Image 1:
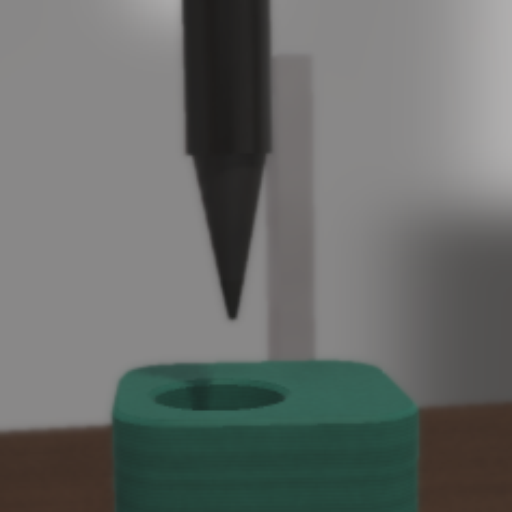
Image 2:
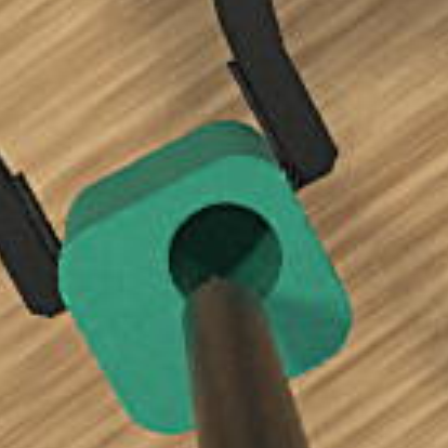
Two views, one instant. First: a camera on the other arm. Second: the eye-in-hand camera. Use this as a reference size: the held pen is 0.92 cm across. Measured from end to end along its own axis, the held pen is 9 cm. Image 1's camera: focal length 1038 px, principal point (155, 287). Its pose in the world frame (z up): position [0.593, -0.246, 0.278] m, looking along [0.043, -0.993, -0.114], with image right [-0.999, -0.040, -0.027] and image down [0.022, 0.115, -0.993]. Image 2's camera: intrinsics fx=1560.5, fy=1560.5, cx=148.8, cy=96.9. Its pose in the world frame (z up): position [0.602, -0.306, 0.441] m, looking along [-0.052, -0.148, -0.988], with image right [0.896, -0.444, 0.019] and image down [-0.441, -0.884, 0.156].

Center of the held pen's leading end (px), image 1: (232, 319)
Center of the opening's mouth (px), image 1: (219, 393)
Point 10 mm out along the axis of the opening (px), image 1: (217, 301)
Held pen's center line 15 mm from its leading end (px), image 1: (229, 177)
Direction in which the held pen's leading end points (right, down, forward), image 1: [0.03, 0.99, 0.12]
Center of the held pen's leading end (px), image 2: (215, 278)
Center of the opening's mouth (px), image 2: (225, 260)
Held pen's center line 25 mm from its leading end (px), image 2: (229, 341)
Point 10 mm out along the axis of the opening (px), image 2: (230, 281)
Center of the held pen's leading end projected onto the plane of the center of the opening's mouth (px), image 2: (211, 260)
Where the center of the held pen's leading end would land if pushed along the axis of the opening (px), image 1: (233, 394)
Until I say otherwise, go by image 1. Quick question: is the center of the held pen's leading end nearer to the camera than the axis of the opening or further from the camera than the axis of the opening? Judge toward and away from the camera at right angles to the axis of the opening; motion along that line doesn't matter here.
Nearer
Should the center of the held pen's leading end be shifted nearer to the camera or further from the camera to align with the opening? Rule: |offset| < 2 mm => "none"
none
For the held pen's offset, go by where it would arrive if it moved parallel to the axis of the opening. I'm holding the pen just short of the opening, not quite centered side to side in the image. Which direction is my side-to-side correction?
Leftward.
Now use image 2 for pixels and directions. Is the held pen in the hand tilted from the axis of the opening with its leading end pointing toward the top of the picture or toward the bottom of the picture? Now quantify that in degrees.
0 deg
